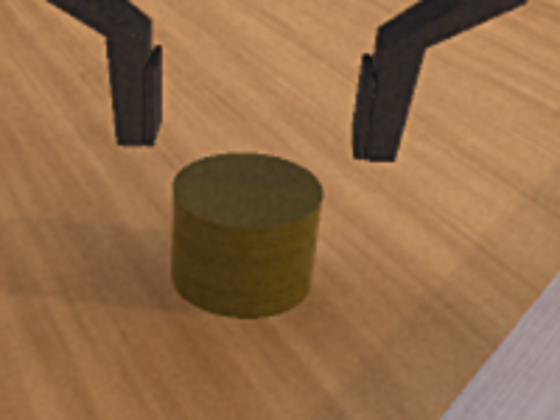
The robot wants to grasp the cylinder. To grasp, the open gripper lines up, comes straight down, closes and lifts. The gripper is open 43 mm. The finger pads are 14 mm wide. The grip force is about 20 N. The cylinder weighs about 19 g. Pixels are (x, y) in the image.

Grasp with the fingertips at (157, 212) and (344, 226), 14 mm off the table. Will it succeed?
Yes.
